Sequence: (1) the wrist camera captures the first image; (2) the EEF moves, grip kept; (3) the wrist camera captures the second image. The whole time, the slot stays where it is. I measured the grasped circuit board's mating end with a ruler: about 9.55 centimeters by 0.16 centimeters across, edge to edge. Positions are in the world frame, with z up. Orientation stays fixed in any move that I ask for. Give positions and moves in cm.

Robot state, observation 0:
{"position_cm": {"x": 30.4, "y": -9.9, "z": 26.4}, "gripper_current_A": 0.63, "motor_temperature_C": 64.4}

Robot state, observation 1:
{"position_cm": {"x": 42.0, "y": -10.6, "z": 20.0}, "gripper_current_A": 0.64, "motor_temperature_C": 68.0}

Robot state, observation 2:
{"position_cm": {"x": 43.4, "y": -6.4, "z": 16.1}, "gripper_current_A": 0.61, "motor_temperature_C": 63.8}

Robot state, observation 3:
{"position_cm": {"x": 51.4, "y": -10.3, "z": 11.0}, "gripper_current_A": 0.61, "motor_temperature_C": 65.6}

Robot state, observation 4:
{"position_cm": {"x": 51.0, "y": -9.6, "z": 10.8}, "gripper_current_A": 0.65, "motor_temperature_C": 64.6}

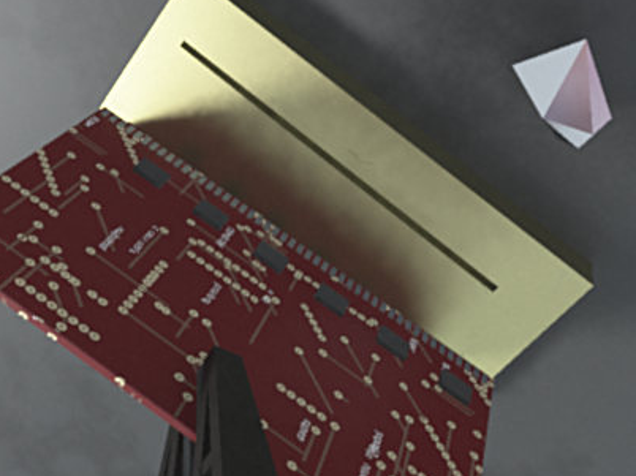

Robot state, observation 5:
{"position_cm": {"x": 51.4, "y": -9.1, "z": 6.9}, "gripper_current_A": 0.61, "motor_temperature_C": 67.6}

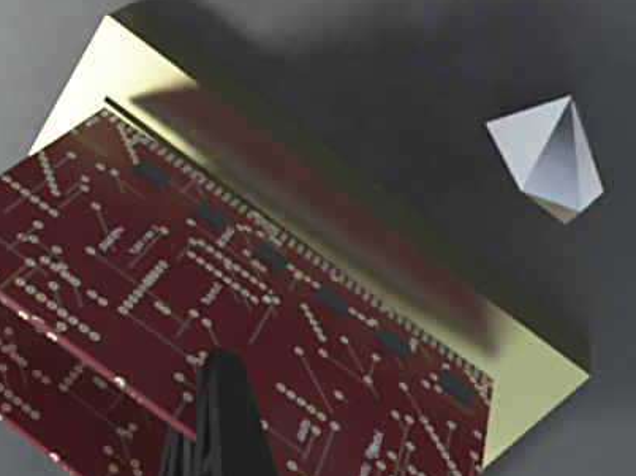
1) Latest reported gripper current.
0.61 A

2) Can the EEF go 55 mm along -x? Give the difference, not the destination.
{"x": -5.5, "y": 0.0, "z": 0.0}
